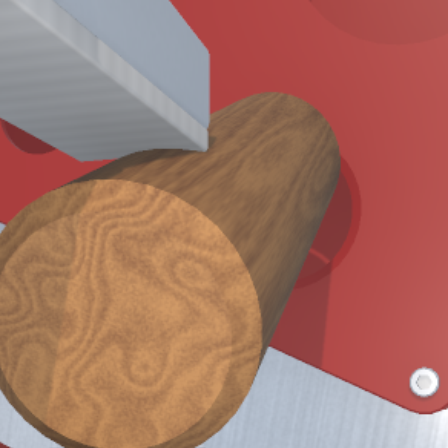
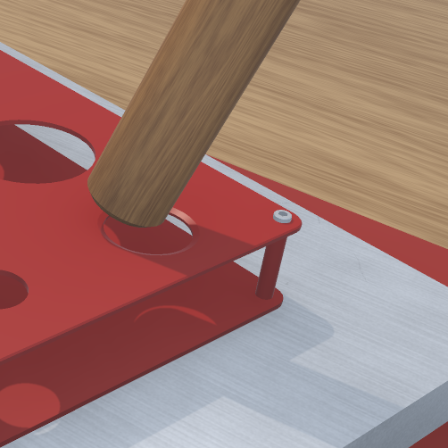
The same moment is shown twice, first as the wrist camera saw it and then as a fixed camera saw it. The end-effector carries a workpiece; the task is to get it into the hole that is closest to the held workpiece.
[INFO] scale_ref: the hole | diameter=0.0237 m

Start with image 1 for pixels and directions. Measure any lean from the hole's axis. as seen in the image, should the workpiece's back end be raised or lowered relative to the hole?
it should be raised.

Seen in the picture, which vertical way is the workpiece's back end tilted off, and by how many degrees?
Down, 18°

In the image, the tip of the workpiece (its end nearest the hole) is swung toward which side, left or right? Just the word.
left

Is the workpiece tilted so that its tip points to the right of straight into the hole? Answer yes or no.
no

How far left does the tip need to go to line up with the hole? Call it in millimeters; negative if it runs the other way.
-1

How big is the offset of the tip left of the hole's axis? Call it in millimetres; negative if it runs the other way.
1

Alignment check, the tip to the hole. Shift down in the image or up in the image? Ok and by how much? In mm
down, 8 mm

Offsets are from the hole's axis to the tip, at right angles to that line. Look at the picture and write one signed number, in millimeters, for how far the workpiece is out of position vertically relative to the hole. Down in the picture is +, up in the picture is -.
-8 mm
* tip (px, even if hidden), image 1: (272,162)
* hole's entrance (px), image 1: (283,211)
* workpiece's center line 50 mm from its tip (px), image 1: (224,214)
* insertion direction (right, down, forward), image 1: [0.30, -0.04, 0.95]
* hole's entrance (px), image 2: (148,227)
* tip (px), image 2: (123,204)
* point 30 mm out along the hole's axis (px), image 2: (164,124)
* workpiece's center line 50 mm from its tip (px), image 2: (217,42)
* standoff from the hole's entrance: 5 mm
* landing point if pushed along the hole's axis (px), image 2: (121,220)
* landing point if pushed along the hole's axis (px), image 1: (280,168)

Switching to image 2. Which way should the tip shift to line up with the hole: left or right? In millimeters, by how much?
right, 7 mm

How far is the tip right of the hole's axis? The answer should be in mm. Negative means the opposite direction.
-7
